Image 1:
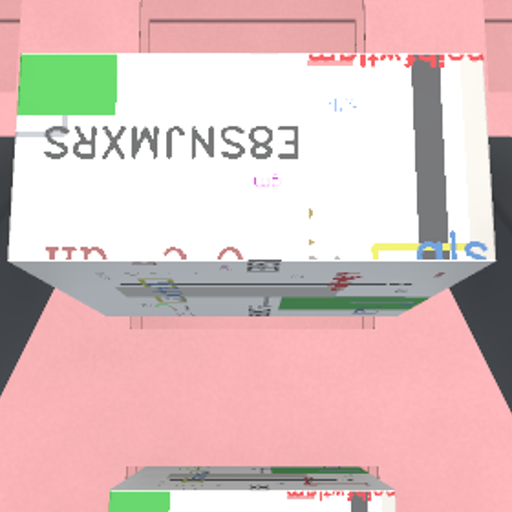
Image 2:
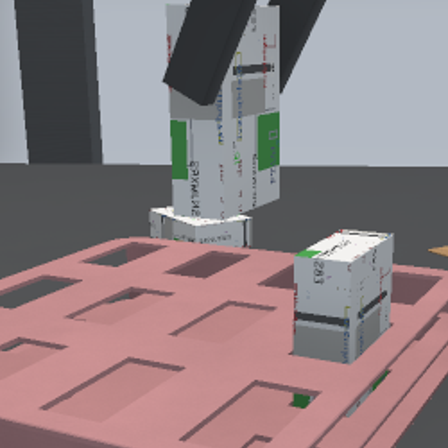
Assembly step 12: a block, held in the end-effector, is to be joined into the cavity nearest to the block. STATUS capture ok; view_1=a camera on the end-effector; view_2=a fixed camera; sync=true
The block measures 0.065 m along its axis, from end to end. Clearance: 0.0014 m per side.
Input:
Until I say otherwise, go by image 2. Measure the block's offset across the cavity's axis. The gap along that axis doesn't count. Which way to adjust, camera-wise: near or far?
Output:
Far.

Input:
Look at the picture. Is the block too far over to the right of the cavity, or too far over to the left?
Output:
right

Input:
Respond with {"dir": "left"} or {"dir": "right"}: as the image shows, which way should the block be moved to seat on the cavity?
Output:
{"dir": "left"}

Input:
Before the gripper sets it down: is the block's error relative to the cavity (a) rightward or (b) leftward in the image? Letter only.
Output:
a
